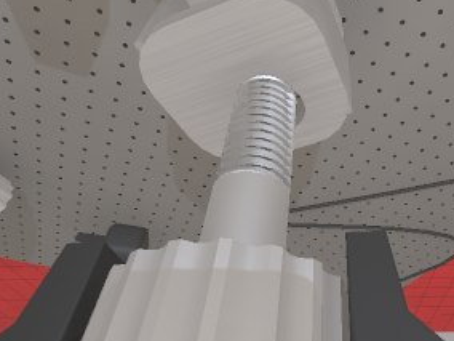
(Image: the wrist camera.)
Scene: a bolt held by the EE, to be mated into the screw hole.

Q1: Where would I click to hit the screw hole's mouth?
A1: (274, 108)

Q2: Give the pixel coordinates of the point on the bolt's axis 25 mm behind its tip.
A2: (258, 152)

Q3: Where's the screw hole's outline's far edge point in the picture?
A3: (271, 131)

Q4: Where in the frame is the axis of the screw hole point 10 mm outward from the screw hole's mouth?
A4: (272, 128)

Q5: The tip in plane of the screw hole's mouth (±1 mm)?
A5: Yes

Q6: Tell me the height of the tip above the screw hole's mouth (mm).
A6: 0.2

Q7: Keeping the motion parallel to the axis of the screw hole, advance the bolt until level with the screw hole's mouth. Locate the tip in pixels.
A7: (267, 98)

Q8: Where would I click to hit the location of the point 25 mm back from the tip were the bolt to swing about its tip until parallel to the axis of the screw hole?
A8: (258, 152)

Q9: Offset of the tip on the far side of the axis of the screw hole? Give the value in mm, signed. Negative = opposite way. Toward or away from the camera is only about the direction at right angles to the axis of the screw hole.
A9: -3.7

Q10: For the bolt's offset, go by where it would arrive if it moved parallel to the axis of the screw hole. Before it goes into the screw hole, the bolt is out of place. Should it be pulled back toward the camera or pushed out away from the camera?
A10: Pushed out
